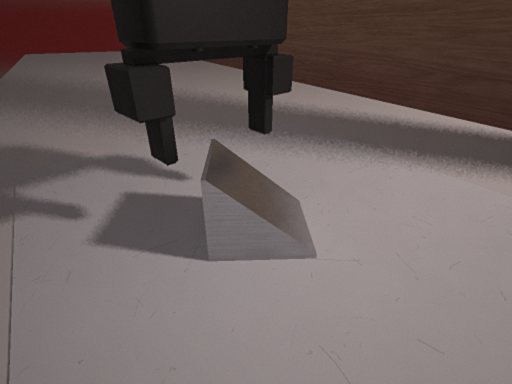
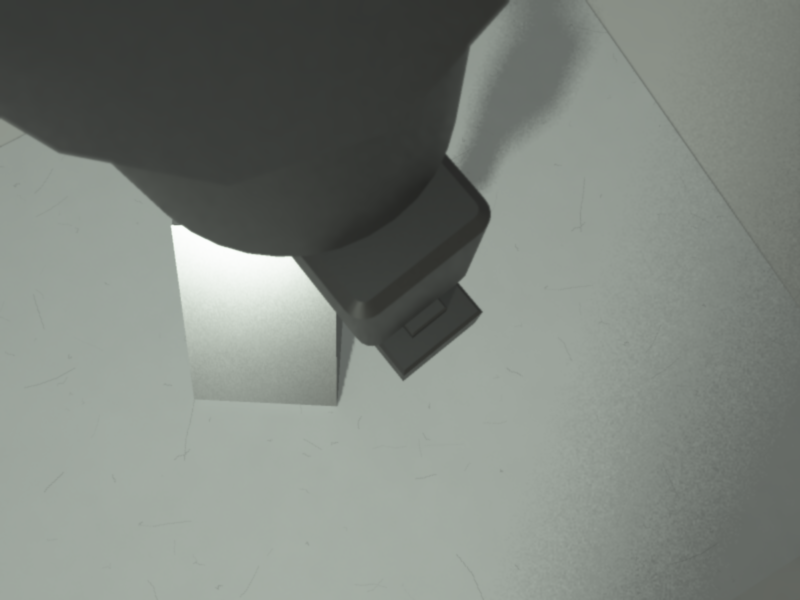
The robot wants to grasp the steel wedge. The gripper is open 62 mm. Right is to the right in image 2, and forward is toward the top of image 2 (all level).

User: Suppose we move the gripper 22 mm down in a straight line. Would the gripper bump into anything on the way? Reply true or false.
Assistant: false
